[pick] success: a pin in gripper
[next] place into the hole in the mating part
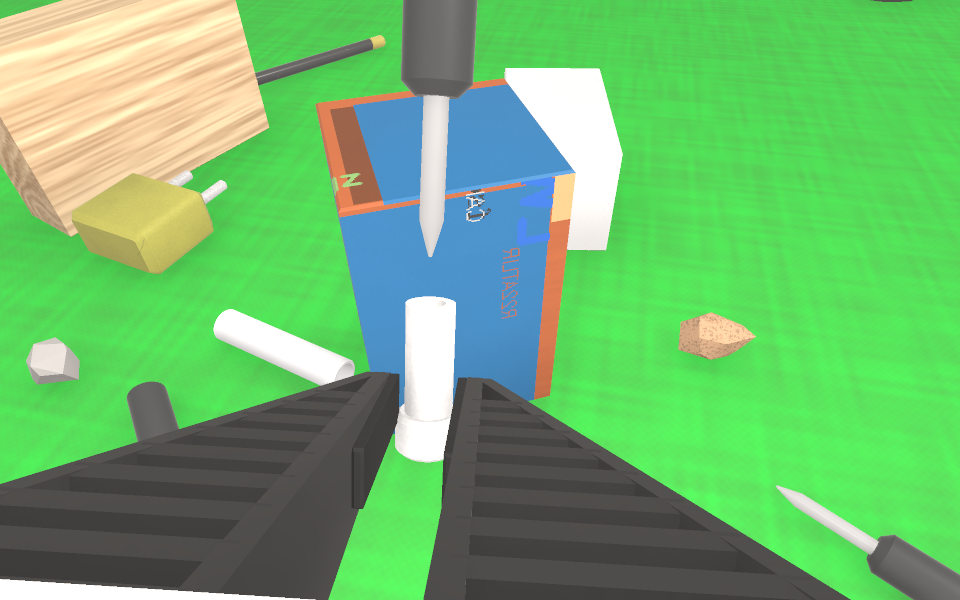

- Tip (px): (430, 256)
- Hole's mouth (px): (430, 303)
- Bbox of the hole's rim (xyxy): [416, 299, 445, 307]
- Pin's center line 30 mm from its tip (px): (438, 57)
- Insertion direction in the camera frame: [-0.04, 0.96, 0.26]
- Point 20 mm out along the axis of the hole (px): (433, 172)
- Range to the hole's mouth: 9.6 cm
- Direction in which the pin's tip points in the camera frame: [-0.06, 0.97, 0.24]
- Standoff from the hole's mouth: 0.0064 m
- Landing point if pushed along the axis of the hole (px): (429, 295)
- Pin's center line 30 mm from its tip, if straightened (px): (434, 56)
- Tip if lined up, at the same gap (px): (431, 262)

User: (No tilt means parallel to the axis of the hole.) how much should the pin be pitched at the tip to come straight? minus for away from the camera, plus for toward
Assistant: -1.7°

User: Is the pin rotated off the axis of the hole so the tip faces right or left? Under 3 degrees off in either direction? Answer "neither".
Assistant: neither

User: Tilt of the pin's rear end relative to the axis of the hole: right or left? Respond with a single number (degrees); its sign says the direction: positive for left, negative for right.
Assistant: -1.0

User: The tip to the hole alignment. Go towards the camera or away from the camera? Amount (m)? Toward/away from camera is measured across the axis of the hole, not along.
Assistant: Towards, 0.0046 m

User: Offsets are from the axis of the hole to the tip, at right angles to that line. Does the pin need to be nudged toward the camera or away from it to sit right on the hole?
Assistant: Toward it
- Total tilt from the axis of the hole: 1.9 degrees
